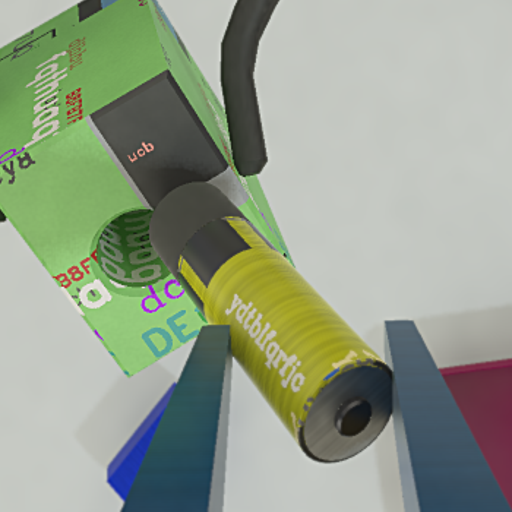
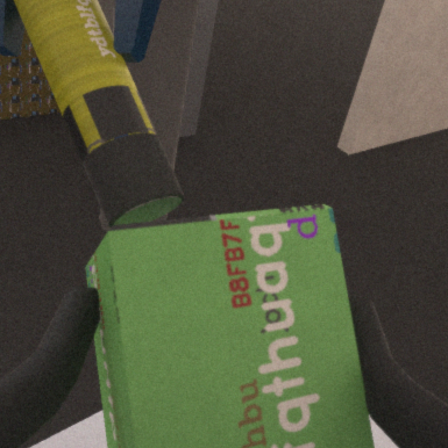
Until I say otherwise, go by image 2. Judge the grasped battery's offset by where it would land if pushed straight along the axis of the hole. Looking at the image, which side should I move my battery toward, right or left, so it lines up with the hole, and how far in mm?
Right, 9.5 mm

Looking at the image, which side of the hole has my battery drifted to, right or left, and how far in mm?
Left, 9.5 mm

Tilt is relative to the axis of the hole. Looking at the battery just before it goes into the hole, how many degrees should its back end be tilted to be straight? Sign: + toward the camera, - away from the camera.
+4.4°

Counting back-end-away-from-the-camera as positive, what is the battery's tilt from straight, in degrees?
4.4 degrees

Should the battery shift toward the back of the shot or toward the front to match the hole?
Toward the back

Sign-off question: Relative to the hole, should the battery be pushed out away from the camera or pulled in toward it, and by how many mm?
Out away from the camera, 5.7 mm

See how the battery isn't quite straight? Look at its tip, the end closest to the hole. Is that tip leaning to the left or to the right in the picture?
Right
